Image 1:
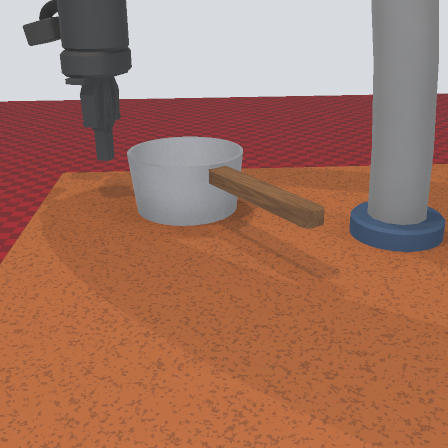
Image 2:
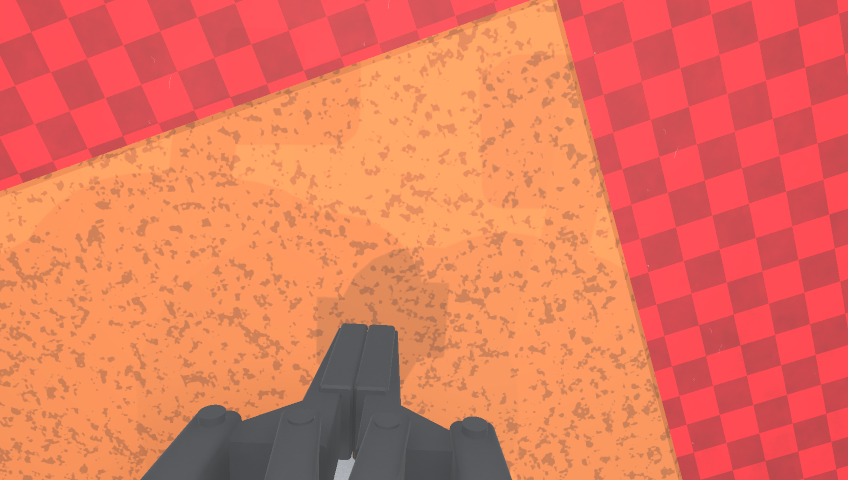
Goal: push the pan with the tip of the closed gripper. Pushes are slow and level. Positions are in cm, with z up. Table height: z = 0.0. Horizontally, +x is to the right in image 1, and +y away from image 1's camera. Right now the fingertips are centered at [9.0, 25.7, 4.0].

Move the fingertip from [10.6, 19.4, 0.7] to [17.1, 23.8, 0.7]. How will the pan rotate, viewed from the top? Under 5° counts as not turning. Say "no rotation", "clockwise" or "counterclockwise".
clockwise
